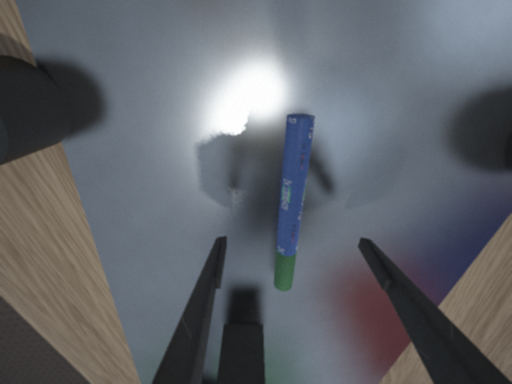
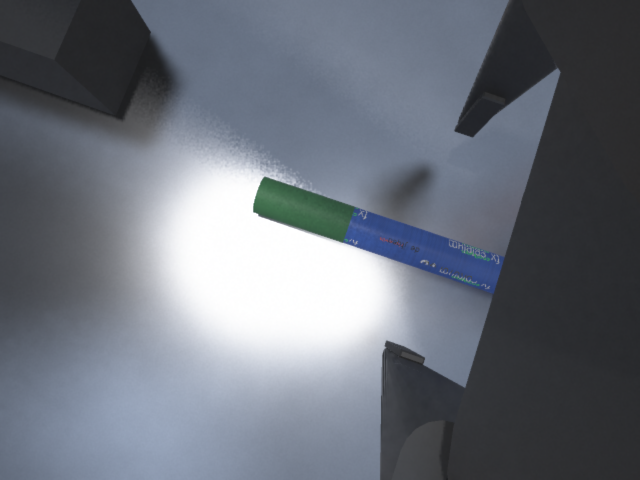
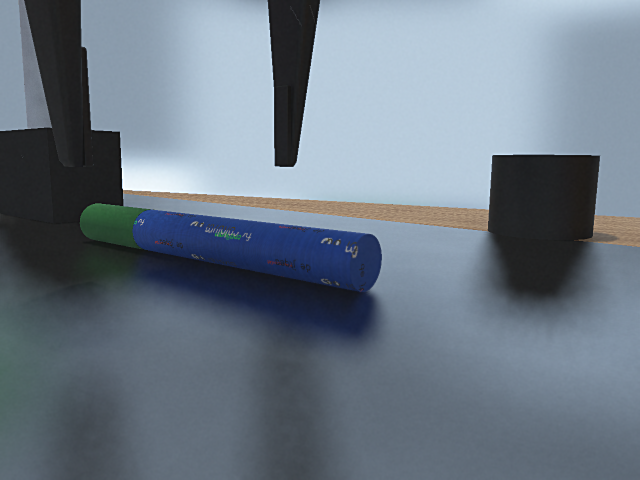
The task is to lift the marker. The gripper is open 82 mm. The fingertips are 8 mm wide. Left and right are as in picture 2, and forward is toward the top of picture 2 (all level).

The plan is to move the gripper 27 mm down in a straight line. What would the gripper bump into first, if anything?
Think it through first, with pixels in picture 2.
Path of the gripper's tip: [430, 236] to [415, 244]
Height above the table: 33 mm to 6 mm
Nothing is in the way.
Answer: Nothing
